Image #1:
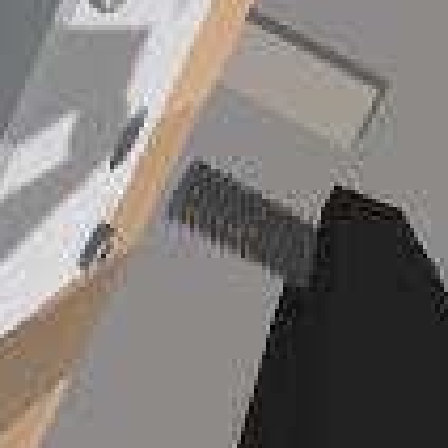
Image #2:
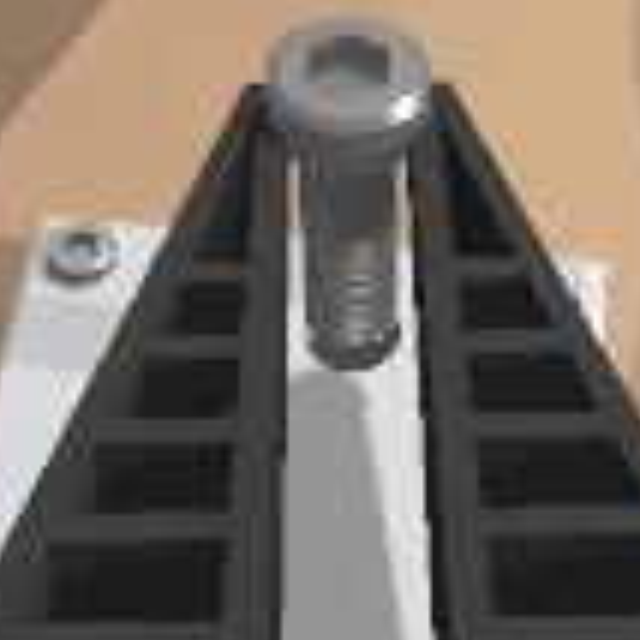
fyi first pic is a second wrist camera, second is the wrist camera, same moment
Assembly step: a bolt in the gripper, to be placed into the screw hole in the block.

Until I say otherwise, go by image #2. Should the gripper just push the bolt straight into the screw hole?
Not yet. Shift the bolt 4.7 mm farther from the camera. Then push it straight in.
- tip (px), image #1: (182, 187)
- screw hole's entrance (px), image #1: (129, 138)
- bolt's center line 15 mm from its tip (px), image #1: (300, 252)
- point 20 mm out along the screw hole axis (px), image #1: (282, 221)
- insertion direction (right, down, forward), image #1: [-0.88, -0.47, 0.09]
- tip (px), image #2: (350, 312)
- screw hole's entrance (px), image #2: (352, 332)
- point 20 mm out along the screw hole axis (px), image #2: (350, 182)
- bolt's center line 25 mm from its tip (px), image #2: (347, 108)
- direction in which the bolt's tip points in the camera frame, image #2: [0.01, 0.72, 0.69]
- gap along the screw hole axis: 8.8 mm
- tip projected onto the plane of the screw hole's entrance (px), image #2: (351, 375)
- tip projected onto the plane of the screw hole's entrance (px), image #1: (113, 150)
